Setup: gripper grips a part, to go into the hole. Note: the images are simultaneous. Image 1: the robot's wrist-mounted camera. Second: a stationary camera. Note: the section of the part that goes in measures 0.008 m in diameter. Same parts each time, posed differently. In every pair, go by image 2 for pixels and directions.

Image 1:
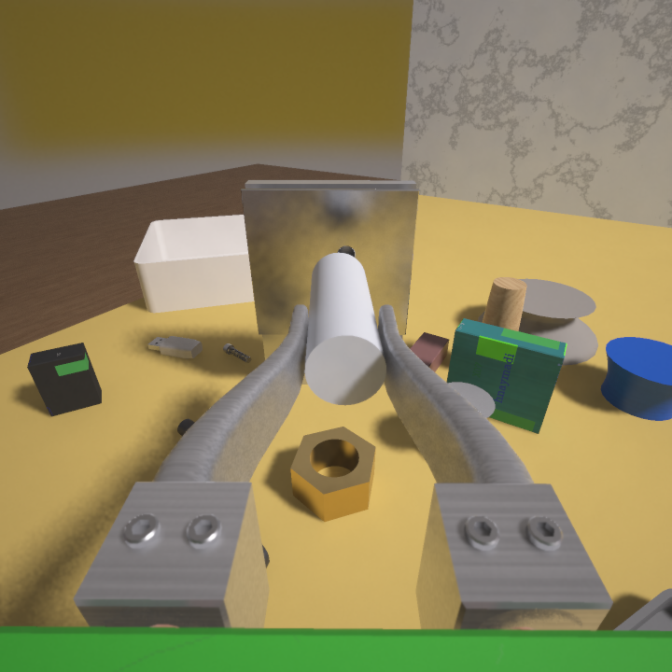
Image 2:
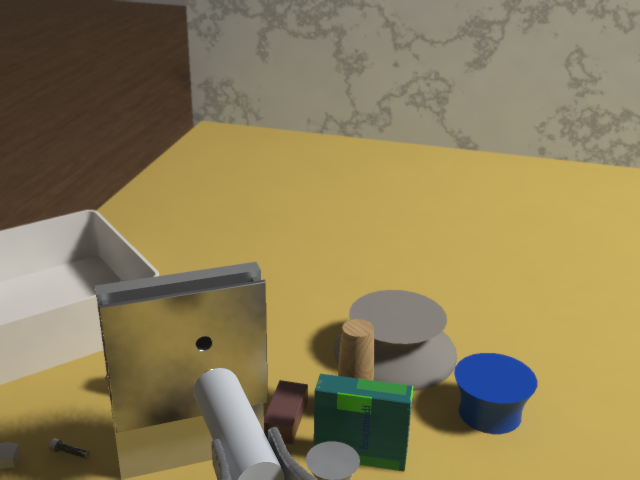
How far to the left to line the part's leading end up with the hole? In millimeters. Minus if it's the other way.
-2.7

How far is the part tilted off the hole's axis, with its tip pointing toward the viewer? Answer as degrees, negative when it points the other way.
-4

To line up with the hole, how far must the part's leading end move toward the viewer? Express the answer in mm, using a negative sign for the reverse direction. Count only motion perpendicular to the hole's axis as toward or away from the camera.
-6.3

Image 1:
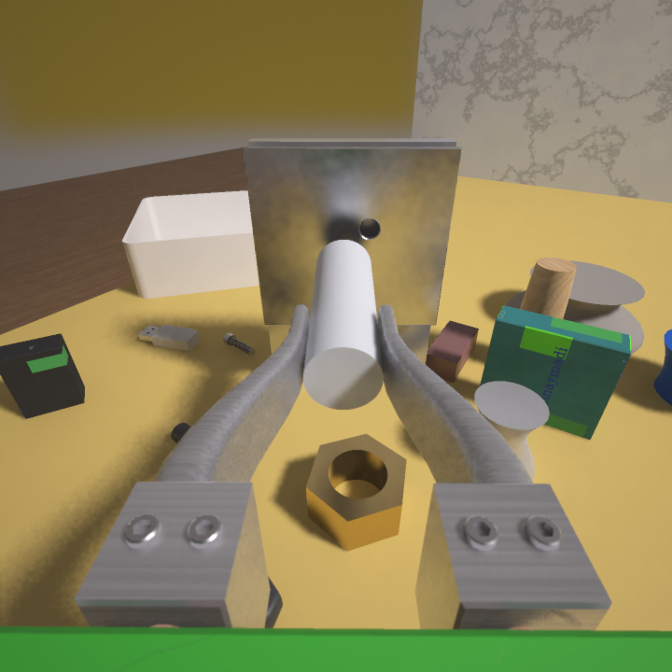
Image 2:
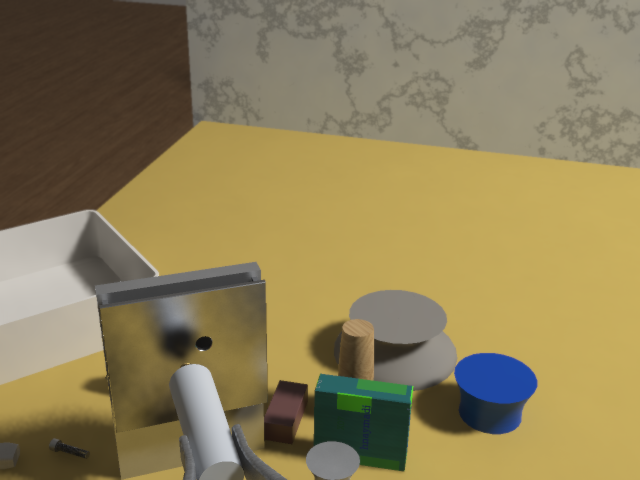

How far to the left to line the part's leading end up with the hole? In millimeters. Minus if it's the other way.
-13.6

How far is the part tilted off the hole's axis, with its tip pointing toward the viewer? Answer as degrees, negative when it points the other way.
0

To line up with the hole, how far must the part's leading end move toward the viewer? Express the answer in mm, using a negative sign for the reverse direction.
7.1

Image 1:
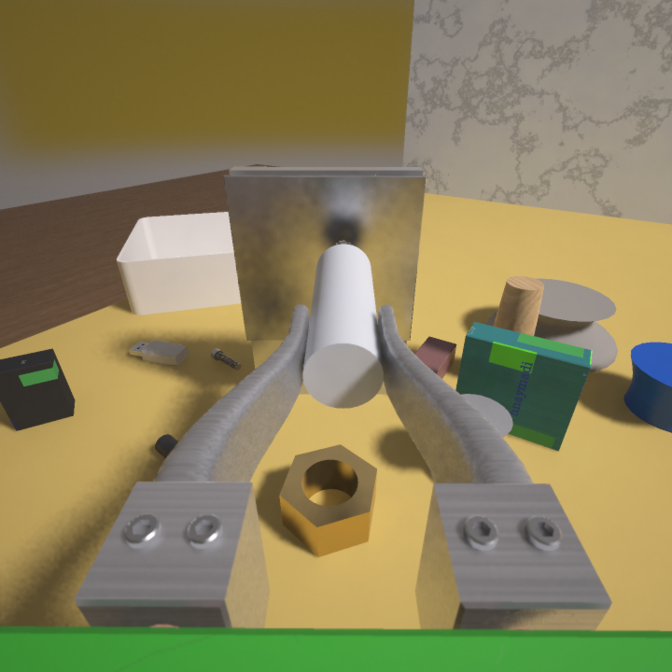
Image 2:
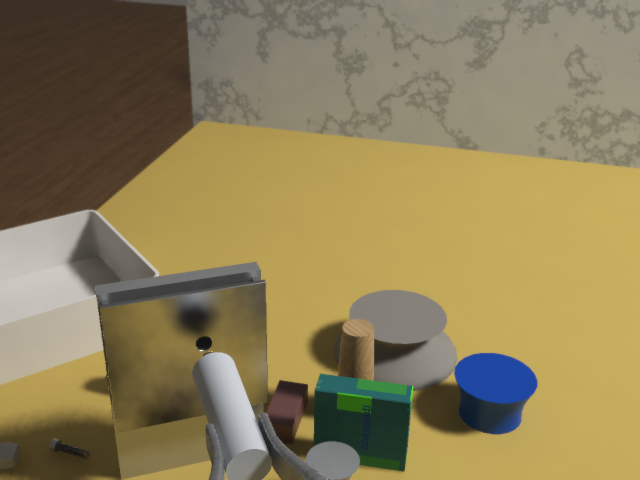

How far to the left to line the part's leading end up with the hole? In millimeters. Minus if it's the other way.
0.0

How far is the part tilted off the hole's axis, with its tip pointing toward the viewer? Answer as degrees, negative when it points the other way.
0

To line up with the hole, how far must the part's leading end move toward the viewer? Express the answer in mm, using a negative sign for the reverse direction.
0.0
